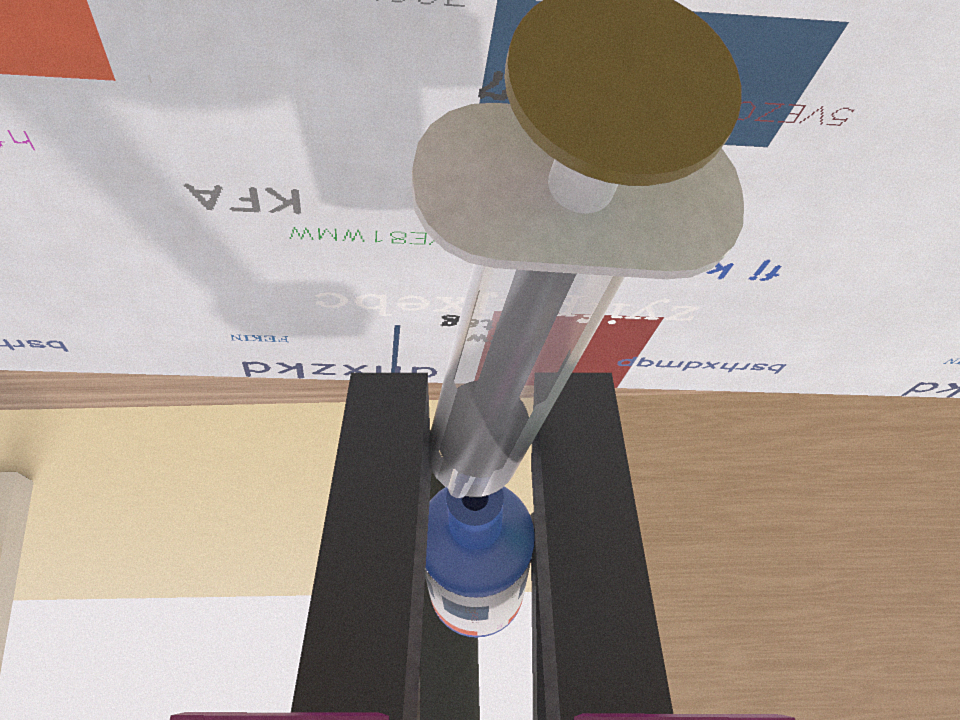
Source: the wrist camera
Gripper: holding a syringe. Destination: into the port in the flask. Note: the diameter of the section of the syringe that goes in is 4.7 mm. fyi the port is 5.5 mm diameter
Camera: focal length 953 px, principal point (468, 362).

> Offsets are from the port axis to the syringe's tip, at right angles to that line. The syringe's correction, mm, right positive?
3.1 mm
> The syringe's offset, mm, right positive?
-3.1 mm
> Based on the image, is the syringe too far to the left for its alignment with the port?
Yes
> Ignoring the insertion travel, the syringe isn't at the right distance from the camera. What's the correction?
Move it farther from the camera.
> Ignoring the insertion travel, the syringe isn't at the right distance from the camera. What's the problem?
It's too close to the camera.
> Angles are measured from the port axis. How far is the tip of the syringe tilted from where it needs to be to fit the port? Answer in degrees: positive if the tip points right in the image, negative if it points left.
-8°
